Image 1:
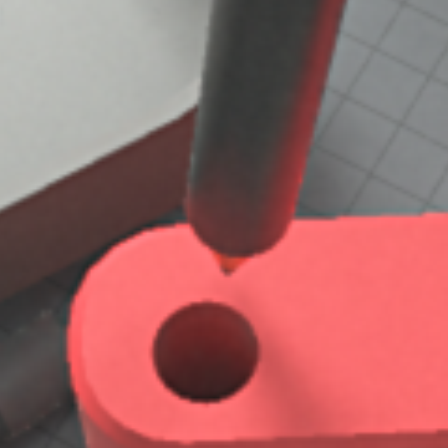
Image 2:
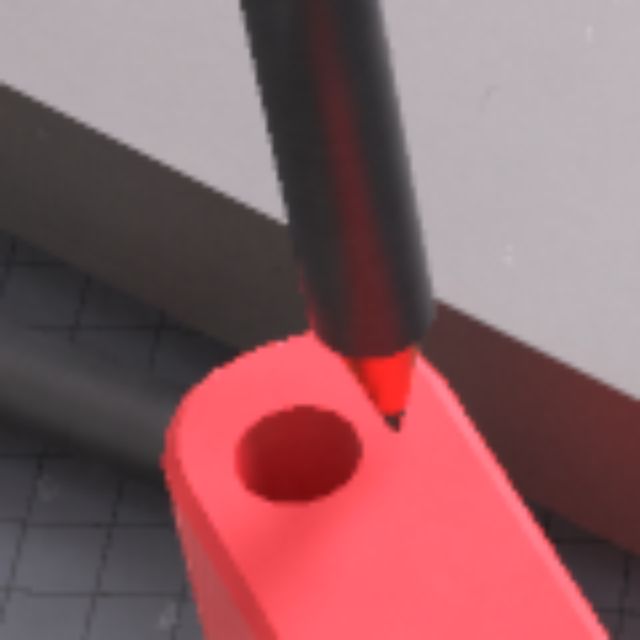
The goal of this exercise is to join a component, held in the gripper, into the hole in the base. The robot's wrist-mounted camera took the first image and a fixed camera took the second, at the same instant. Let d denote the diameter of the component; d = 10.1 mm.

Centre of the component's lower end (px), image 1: (227, 270)
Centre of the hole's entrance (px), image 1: (205, 351)
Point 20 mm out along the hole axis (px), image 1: (200, 272)
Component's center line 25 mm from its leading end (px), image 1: (246, 169)
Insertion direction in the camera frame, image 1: [0.00, 0.53, 0.85]
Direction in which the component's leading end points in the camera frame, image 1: [-0.08, 0.50, 0.86]
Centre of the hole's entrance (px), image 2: (298, 454)
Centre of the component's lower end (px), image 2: (395, 427)
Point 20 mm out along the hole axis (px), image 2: (264, 294)
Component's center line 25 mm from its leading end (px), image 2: (359, 244)
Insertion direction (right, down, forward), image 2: [0.00, 0.66, 0.75]
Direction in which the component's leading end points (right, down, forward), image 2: [-0.01, 0.59, 0.81]
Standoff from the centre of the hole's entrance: 1 mm
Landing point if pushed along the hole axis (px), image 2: (397, 437)
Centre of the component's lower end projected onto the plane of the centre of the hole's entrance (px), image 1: (227, 276)

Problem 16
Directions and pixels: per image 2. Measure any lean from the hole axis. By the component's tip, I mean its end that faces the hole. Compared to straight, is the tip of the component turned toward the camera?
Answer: No
